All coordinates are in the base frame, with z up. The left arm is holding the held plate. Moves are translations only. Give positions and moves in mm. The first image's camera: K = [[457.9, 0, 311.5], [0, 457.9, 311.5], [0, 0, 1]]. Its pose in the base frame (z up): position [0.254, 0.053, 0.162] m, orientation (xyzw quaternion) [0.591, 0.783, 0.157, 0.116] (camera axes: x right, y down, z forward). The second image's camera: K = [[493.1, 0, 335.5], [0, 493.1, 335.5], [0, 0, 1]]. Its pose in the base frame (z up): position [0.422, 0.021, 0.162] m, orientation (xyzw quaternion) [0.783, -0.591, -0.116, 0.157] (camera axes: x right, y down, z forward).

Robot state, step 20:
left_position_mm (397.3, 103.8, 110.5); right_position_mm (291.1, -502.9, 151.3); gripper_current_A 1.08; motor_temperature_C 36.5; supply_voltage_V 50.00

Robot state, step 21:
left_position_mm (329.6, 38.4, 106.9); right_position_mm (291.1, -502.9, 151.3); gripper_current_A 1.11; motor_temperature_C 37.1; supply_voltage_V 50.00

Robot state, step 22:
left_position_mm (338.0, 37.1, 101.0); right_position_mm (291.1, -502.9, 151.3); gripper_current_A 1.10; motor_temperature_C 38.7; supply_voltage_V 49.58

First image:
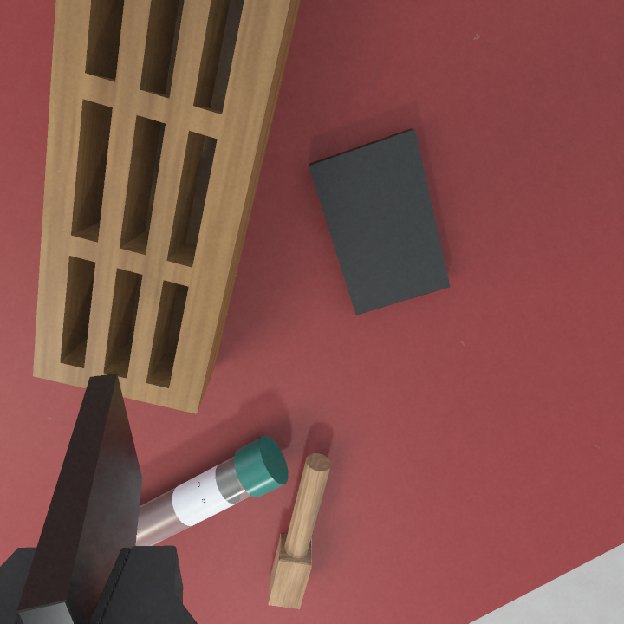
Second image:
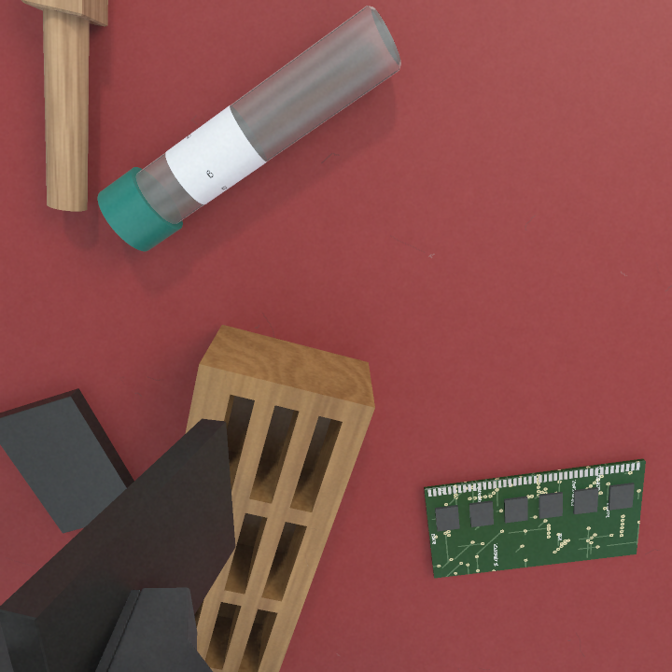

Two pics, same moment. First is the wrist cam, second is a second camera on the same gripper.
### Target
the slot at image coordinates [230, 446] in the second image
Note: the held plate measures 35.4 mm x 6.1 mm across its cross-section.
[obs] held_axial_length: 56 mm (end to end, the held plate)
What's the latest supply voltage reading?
49.58 V
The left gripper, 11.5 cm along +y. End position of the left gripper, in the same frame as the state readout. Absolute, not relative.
(338.0, 152.1, 101.0)
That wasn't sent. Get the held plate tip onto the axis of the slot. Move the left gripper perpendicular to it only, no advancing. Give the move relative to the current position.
(-12.3, 1.2, 0.0)
